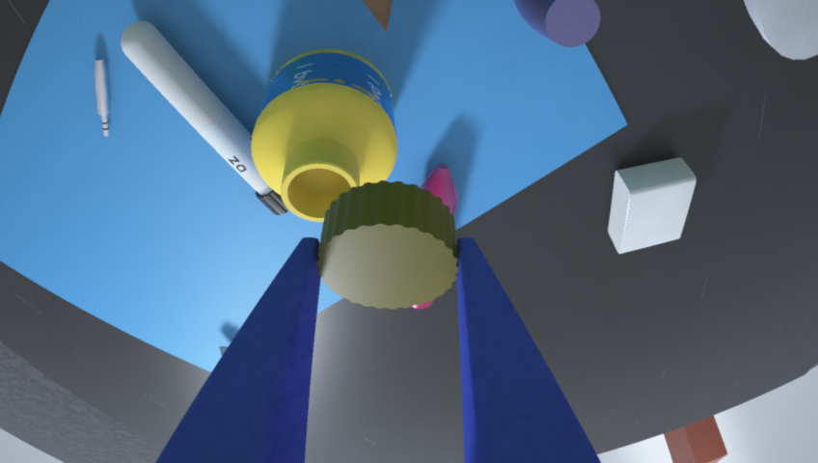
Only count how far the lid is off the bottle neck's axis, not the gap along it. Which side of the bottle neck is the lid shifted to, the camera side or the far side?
The camera side, 25.6 mm.

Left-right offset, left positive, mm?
-20.9 mm

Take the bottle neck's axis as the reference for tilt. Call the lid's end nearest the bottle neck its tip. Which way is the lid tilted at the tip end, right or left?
Right

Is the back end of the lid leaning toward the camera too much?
No
